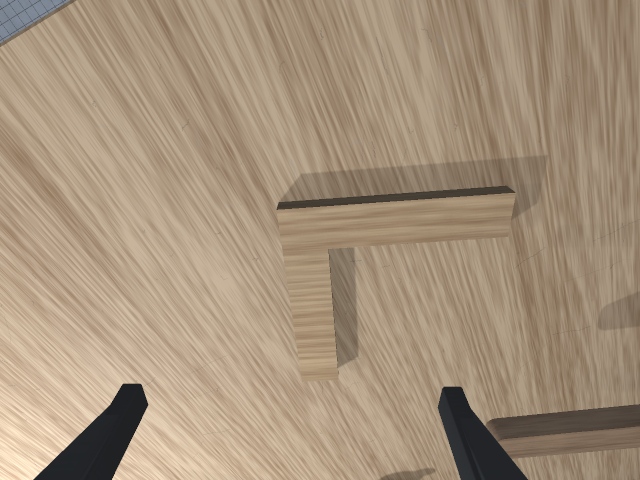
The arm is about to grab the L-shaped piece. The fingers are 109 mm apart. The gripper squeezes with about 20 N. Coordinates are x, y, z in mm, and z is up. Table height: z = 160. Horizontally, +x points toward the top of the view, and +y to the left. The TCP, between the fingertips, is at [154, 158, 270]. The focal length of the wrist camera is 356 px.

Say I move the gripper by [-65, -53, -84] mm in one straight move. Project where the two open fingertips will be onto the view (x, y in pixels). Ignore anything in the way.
[303, 353] and [467, 355]

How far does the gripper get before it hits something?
All the way
